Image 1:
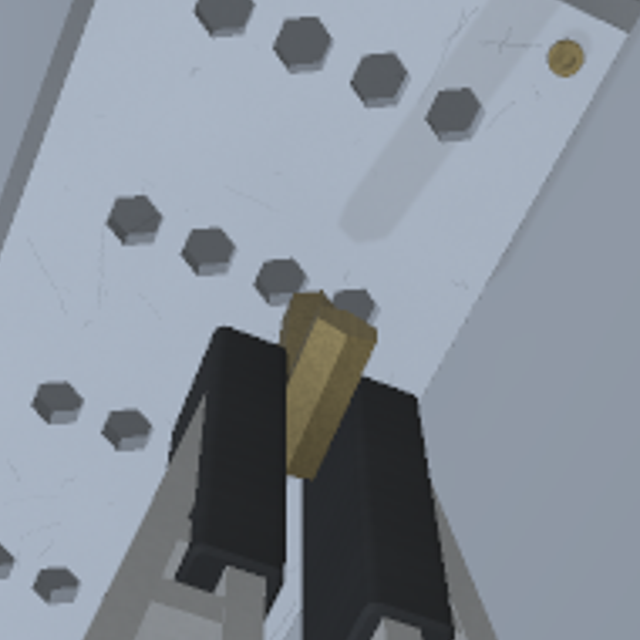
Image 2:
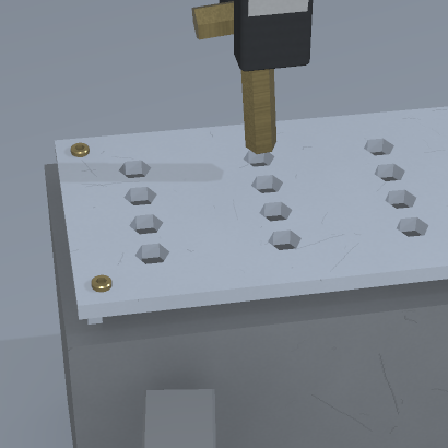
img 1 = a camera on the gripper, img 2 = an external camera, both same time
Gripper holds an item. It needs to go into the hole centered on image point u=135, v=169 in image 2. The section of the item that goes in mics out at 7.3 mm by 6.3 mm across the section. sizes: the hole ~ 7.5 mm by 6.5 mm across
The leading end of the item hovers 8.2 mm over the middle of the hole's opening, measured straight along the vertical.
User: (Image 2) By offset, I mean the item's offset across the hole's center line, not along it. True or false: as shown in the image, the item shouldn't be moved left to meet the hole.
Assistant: False
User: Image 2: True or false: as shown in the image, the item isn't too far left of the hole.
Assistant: True
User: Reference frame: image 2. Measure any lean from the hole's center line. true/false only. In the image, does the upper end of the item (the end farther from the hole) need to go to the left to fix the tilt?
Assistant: false
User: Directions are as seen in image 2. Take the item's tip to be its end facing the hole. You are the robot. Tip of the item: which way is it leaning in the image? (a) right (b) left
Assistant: a
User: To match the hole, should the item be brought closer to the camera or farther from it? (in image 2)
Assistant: Farther
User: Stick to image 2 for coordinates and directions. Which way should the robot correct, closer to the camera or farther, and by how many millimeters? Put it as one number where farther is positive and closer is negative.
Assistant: +2.3 mm
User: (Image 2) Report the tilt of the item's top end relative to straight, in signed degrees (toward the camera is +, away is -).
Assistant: +5°
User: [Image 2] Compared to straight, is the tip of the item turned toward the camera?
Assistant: No
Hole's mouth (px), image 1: (455, 115)
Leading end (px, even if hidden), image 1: (311, 314)
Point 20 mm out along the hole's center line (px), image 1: (473, 170)
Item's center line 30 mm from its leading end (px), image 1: (301, 408)
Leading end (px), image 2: (261, 145)
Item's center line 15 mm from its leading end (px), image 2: (258, 93)
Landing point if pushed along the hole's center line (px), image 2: (260, 174)
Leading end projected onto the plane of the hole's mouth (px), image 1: (310, 288)
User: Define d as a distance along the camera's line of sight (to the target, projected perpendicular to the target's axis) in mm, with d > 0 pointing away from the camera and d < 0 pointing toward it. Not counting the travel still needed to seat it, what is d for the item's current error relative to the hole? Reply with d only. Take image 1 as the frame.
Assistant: 19.5
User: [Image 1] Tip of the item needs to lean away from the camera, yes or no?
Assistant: No
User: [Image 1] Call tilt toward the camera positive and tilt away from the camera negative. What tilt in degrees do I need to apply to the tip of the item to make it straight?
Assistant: +6°
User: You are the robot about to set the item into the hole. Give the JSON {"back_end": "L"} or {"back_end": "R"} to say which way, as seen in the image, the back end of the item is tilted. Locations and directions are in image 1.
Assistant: {"back_end": "L"}
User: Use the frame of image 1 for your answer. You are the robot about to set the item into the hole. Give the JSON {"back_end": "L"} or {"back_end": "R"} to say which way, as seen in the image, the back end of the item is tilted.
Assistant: {"back_end": "L"}
